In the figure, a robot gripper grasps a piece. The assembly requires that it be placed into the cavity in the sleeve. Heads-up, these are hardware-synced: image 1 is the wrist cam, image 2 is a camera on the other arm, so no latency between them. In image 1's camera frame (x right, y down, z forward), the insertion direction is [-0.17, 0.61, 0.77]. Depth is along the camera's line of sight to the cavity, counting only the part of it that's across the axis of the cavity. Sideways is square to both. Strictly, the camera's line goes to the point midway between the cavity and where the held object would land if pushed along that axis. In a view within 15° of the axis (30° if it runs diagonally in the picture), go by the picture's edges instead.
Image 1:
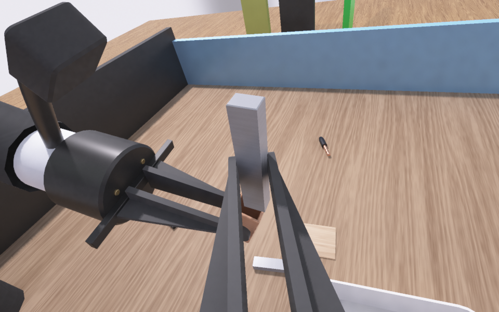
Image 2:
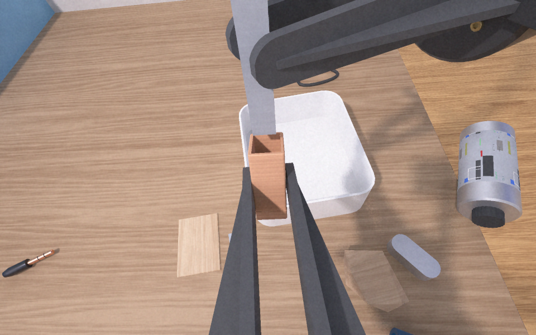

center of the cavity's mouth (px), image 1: [249, 206]
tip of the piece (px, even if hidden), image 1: [257, 203]
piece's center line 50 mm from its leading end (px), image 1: [251, 151]
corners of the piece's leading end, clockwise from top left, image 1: [250, 195], [269, 200], [264, 212], [245, 206]
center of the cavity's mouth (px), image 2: [266, 142]
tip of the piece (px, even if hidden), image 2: [264, 124]
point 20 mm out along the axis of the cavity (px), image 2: [263, 103]
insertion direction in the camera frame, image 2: [0.07, 0.81, 0.58]
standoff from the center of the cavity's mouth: 8.0 mm
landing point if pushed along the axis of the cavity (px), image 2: [265, 139]
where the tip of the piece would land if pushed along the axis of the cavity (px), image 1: [254, 208]

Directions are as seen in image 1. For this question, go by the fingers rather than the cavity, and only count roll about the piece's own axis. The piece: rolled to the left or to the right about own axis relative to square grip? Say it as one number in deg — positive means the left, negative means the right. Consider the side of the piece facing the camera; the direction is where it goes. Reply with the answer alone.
26

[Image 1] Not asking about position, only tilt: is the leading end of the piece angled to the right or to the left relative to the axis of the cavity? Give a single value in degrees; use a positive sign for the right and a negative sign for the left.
17

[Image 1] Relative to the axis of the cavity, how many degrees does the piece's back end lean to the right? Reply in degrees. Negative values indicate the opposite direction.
-17

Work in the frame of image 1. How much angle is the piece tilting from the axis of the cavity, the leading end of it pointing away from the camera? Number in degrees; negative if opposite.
-1

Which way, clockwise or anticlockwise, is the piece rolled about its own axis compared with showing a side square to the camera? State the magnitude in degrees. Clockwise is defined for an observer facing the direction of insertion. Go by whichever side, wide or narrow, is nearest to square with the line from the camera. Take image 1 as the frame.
clockwise, 26 deg
